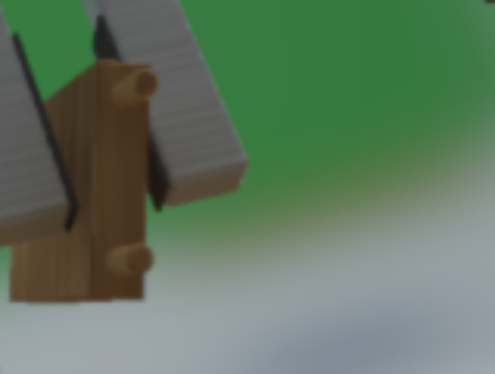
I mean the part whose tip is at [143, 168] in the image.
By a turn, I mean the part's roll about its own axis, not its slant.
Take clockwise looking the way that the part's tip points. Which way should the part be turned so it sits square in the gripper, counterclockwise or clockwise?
clockwise
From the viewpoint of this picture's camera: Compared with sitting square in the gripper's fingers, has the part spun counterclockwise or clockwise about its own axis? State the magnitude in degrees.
16.7° clockwise
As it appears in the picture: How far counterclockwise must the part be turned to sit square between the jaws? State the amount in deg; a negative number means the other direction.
16.7
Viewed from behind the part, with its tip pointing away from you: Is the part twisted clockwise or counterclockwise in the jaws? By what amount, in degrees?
16.7° counterclockwise
